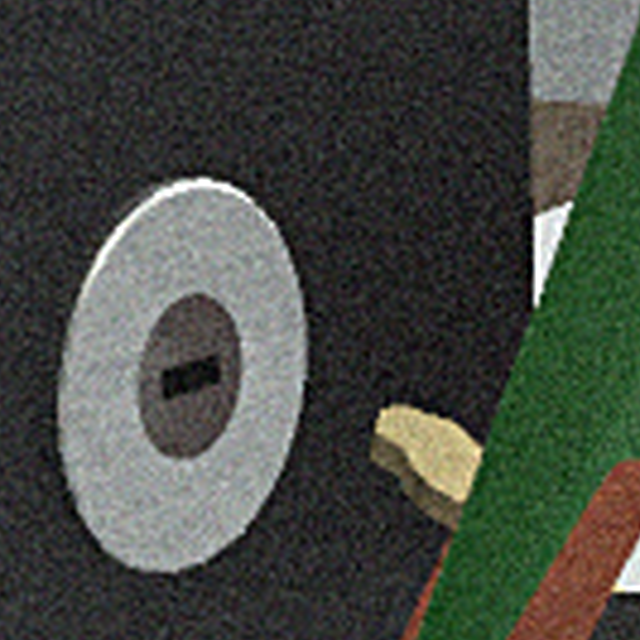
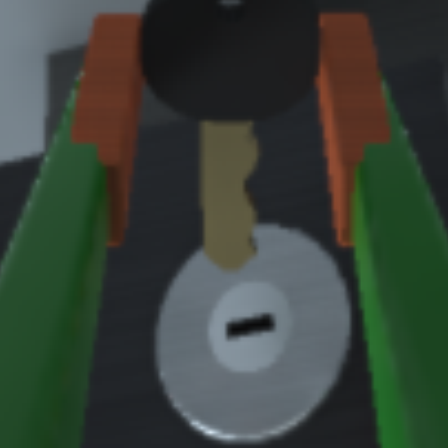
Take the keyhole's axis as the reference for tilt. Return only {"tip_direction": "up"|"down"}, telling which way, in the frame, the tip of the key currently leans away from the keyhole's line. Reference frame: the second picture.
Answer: {"tip_direction": "down"}
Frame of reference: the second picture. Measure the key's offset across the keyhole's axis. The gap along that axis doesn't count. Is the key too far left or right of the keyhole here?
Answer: right
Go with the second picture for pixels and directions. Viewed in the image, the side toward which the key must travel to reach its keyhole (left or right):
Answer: Left
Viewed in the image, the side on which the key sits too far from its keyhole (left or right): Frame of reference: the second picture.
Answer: Right
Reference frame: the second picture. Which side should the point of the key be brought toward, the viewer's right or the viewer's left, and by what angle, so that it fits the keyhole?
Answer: The viewer's right, 19°
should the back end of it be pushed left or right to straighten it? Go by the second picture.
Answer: left
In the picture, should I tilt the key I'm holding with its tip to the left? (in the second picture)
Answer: No
